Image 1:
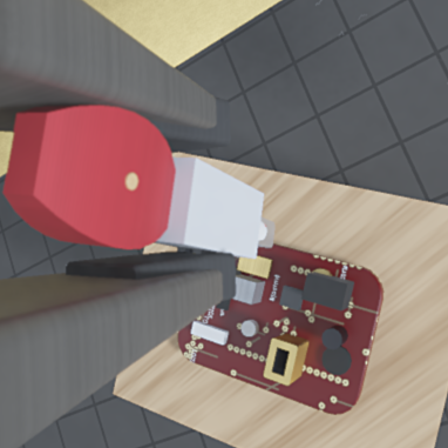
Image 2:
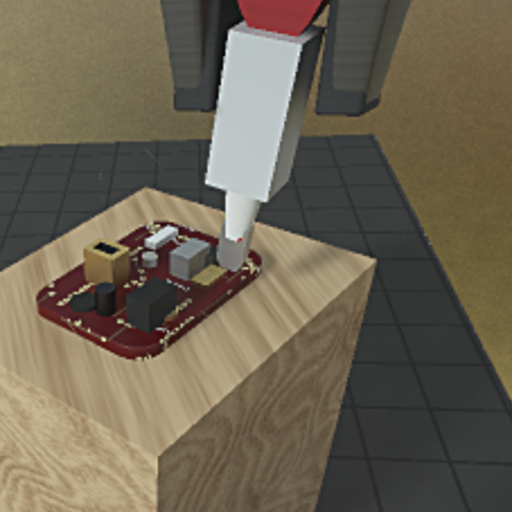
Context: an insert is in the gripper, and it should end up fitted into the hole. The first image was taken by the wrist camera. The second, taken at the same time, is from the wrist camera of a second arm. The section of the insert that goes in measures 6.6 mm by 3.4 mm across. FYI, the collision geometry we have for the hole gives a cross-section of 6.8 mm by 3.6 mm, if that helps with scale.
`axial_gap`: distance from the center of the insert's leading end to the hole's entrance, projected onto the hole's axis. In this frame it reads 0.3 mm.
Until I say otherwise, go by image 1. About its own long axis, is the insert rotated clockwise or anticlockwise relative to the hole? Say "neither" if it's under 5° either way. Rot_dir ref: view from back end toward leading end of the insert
Anticlockwise
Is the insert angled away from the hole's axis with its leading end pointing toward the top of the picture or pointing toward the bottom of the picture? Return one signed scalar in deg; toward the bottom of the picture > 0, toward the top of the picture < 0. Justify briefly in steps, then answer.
Leading end at (270, 235)
50 mm back along its center line: (171, 202)
If it were straight, that would be at (168, 229)
The difference has a component of 25.1 px toward the top of the picture
At about 5.63 px/mm, that's 25.1 / 5.63 = 4.5 mm
Its back end leans asin(4.5 / 50) = 5° that way, so its leading end points toward the bottom of the picture
Answer: 5
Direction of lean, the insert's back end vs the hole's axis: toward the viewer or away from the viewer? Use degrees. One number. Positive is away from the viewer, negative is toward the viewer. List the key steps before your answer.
Leading end at (270, 235)
50 mm back along its center line: (171, 202)
If it were straight, that would be at (168, 229)
The difference has a component of 8.5 px toward the viewer
At about 5.04 px/mm, that's 8.5 / 5.04 = 1.7 mm
Its back end leans asin(1.7 / 50) = 2° that way, so its leading end points away from the viewer
Answer: -2
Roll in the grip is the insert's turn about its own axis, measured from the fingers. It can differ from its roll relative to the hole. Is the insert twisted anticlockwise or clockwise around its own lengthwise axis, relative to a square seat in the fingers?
Clockwise
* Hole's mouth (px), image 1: (280, 361)
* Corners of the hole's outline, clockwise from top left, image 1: (276, 346), (289, 351), (284, 376), (271, 372)
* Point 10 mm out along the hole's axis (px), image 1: (266, 370)
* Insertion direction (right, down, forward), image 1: [0.39, 0.05, 0.92]
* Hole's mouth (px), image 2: (106, 248)
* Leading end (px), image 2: (229, 267)
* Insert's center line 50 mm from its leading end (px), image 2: (273, 50)
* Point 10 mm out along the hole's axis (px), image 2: (104, 213)
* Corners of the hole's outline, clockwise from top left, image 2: (91, 247), (101, 241), (120, 249), (111, 255)
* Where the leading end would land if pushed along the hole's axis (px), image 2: (229, 268)
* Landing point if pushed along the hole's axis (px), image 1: (270, 235)
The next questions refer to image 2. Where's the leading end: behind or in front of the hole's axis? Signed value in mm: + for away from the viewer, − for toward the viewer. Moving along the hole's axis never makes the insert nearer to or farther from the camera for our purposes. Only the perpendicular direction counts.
-10.3
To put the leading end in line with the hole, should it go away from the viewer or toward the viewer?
Away
